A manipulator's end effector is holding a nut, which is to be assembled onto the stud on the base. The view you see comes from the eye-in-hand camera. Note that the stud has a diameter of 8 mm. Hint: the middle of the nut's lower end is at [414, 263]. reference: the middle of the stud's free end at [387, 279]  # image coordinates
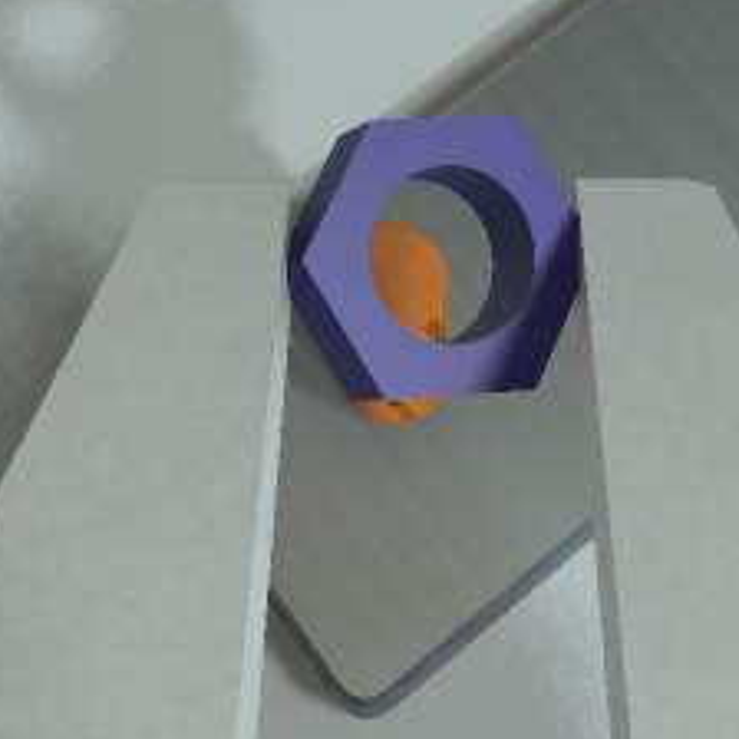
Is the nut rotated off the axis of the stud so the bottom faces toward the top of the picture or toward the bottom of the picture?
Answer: up

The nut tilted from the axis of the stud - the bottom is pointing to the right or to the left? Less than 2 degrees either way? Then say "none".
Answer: left

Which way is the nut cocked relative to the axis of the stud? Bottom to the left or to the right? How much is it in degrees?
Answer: left, 16 degrees
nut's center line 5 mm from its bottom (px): [442, 256]

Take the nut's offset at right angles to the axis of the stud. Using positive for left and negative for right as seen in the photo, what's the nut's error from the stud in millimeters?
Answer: -2.2 mm

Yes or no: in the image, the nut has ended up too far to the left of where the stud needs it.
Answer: No

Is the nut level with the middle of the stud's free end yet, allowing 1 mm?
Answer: no
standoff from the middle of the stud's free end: 34.4 mm
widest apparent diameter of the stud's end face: 118 px
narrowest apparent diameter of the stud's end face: 116 px
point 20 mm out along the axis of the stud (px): [380, 179]
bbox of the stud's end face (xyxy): [328, 221, 445, 338]
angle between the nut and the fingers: 45 degrees
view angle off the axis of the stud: 16 degrees
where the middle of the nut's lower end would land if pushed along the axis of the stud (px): [419, 424]

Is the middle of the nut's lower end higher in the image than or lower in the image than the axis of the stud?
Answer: lower

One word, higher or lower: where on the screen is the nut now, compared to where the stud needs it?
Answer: lower
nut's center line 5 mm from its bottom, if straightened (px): [413, 233]
